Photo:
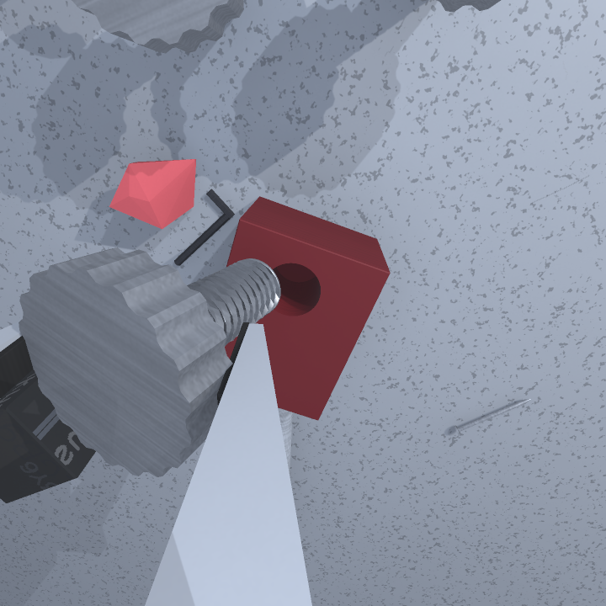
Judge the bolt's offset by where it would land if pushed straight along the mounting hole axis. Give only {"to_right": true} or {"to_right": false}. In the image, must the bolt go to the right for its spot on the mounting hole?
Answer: {"to_right": true}

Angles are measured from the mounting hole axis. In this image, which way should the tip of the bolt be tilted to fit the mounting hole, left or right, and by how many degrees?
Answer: Left, 21 degrees

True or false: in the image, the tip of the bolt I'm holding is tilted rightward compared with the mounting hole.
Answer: True

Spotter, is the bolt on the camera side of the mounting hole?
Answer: Yes

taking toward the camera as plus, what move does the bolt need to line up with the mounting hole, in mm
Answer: -1.8 mm
